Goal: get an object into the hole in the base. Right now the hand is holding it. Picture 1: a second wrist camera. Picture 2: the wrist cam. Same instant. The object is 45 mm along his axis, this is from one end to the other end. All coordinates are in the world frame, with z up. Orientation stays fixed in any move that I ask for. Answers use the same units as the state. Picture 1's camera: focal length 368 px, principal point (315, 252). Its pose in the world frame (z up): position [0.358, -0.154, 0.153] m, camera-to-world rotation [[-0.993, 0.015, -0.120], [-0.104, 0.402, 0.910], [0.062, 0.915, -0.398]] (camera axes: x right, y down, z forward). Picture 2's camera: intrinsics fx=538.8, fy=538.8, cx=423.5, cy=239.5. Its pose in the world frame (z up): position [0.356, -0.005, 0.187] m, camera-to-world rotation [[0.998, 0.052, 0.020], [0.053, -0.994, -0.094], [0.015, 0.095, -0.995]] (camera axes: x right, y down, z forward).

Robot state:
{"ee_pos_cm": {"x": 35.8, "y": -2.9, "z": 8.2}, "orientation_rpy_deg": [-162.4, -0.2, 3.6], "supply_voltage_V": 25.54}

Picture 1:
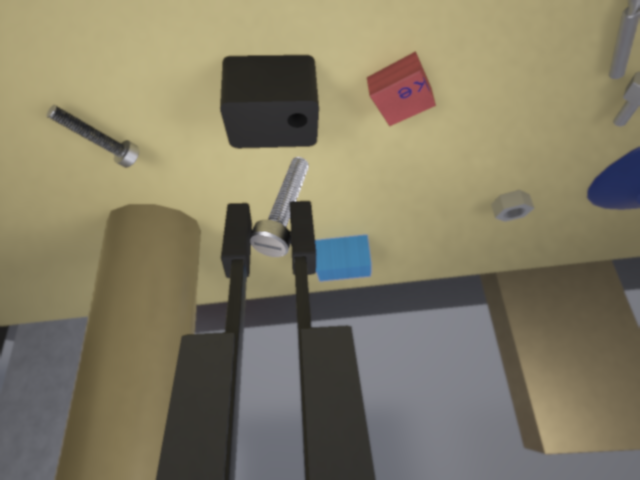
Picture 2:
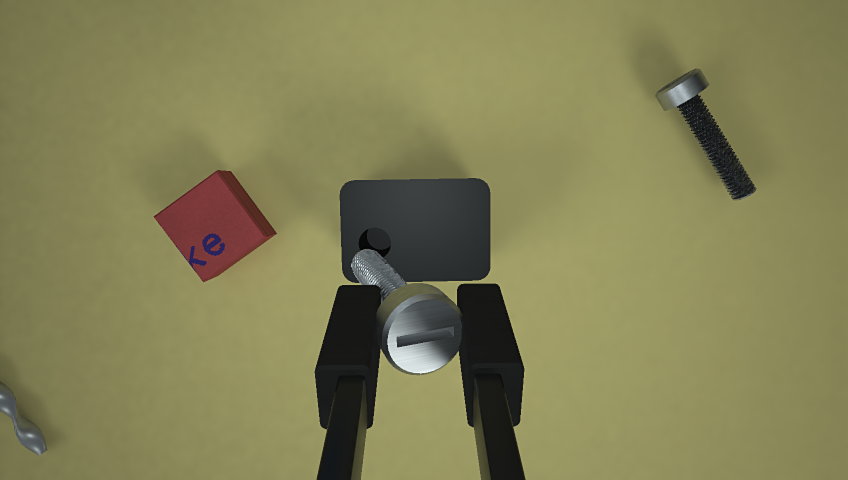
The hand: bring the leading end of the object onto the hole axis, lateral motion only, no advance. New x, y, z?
{"x": 35.8, "y": -2.7, "z": 8.2}

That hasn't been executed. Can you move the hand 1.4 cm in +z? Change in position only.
{"x": 0.0, "y": 0.0, "z": 1.4}
